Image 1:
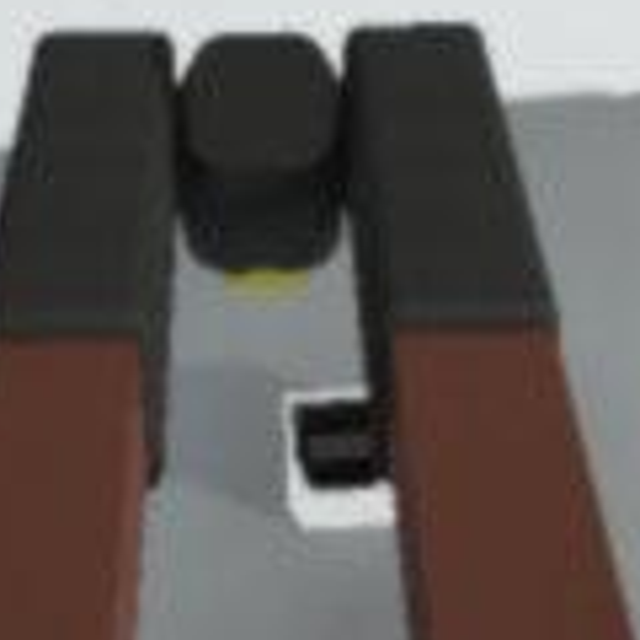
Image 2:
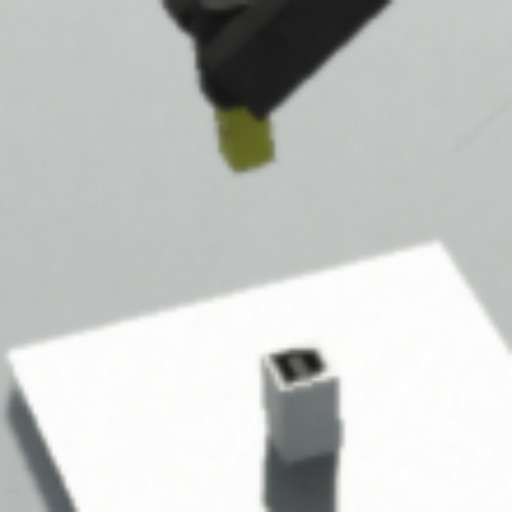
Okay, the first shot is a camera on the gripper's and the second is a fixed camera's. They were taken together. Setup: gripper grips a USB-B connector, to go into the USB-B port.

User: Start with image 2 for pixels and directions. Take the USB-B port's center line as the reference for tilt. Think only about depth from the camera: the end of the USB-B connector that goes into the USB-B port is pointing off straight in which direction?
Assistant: Toward the camera
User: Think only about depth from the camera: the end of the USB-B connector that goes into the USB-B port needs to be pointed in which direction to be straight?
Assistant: Away from the camera
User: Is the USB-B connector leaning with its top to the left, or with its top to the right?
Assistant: Top to the left
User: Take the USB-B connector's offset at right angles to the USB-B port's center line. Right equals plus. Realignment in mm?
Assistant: 6.1 mm
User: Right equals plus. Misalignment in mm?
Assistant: -6.1 mm
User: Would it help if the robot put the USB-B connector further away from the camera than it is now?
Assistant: Yes
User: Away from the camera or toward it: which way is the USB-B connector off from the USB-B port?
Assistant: toward
